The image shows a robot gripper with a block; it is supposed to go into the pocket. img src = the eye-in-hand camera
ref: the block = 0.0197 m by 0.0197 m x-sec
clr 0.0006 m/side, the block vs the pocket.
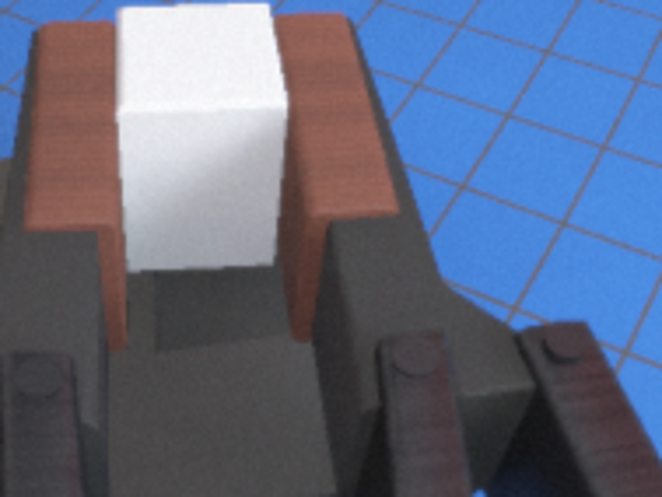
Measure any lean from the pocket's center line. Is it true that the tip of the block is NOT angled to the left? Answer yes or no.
no
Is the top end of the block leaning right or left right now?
Right
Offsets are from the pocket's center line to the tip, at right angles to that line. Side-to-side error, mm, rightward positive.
-2.0 mm
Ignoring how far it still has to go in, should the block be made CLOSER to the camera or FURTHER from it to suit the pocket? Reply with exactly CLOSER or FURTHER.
CLOSER
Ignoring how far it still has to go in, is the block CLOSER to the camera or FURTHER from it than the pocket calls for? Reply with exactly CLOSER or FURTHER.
FURTHER
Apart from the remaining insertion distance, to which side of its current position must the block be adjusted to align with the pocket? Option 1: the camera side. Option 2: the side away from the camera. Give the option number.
1
